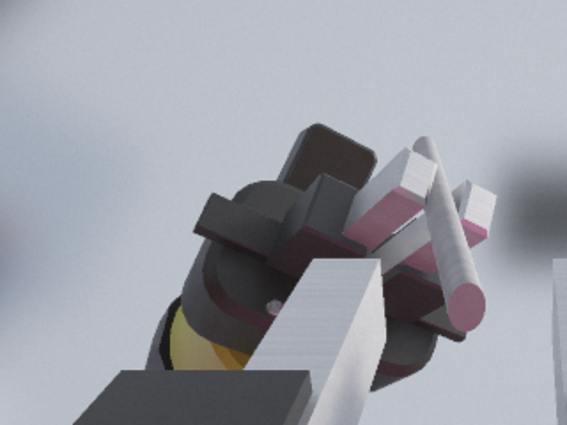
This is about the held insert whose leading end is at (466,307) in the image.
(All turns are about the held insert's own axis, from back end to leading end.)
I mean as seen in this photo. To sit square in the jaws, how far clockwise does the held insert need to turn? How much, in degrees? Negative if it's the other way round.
31
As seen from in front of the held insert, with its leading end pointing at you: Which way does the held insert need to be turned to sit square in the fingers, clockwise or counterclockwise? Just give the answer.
clockwise
